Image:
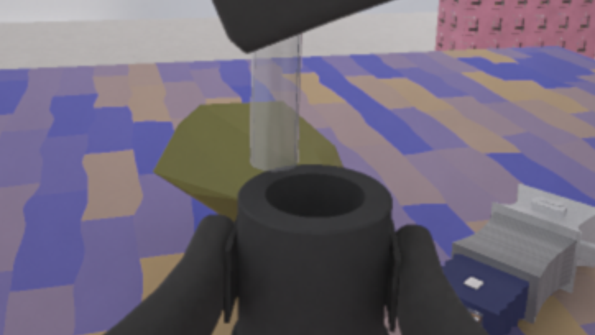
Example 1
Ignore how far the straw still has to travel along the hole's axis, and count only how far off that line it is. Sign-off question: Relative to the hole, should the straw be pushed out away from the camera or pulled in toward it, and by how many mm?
In toward the camera, 5 mm
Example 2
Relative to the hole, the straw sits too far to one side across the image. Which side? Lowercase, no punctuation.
left
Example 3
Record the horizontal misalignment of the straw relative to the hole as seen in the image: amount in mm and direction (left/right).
8 mm left
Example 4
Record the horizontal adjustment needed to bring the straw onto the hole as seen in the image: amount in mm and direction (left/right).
8 mm right
